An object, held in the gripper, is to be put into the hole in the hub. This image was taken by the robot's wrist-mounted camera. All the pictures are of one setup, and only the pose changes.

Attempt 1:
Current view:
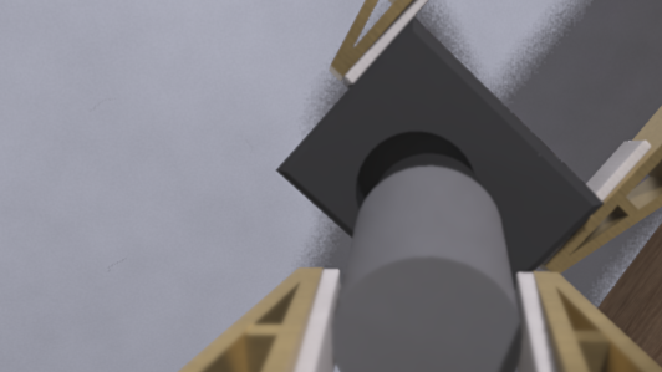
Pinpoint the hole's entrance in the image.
(416, 191)
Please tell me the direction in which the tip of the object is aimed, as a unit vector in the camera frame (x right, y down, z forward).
[0.02, -0.42, 0.91]

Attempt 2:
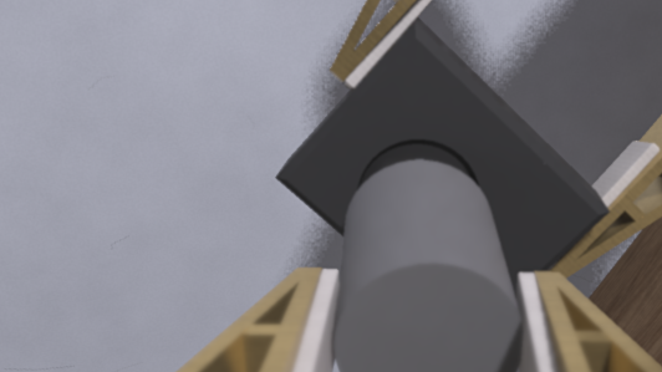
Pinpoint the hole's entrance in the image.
(418, 200)
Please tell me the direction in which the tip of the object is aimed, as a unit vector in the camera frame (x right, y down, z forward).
[-0.04, -0.47, 0.88]
